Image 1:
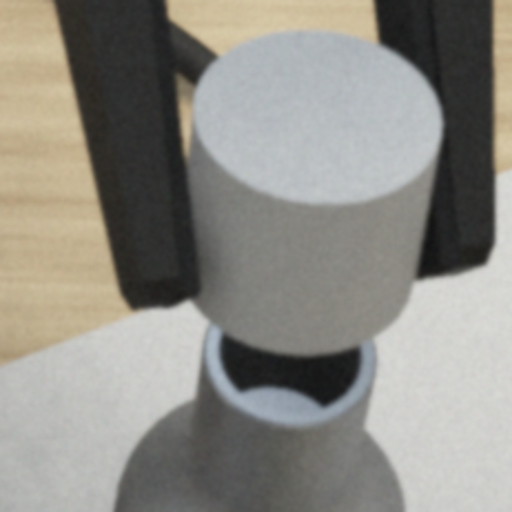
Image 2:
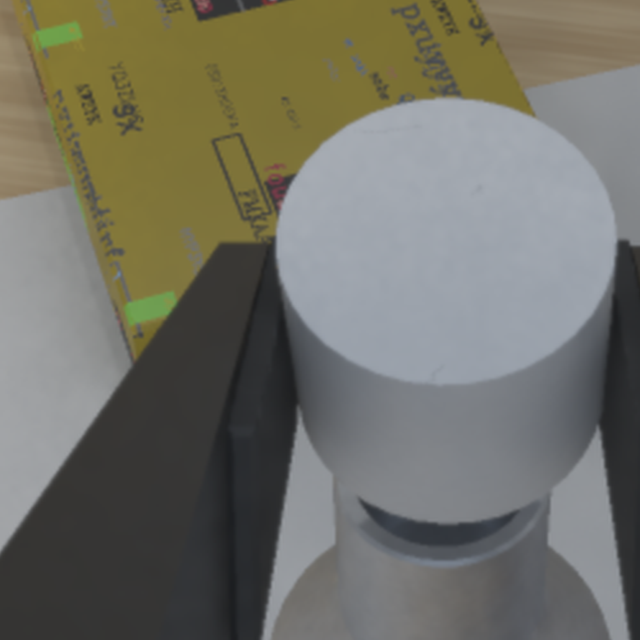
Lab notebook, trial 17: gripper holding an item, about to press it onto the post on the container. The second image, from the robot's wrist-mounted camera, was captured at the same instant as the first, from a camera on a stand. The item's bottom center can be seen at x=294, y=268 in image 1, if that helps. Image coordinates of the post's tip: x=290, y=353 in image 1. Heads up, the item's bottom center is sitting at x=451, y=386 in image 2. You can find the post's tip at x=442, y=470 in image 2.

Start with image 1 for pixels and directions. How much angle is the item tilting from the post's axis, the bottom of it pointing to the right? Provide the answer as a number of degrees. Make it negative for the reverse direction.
1
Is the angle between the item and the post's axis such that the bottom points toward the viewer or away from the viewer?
toward
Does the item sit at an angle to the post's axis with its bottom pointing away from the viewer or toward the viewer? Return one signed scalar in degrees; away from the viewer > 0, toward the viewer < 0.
-7
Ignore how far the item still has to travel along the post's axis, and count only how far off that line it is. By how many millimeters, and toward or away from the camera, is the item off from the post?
0.9 mm away from the camera.
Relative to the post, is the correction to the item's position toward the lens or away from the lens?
Toward the lens
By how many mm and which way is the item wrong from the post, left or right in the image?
0.9 mm left
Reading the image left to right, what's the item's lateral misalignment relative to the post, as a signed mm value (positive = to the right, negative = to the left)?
-0.9 mm
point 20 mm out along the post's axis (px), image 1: x=314, y=219
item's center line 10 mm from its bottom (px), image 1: x=306, y=187
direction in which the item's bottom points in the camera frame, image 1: [0.00, 0.66, 0.75]
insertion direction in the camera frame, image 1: [0.01, 0.56, 0.83]
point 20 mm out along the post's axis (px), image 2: x=443, y=292
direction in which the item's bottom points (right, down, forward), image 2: [0.02, 0.56, 0.83]
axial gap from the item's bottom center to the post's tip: 11.4 mm
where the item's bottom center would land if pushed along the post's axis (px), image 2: x=449, y=483
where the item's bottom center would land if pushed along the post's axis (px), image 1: x=281, y=343
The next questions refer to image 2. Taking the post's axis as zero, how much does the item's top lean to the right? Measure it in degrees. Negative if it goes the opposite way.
-1
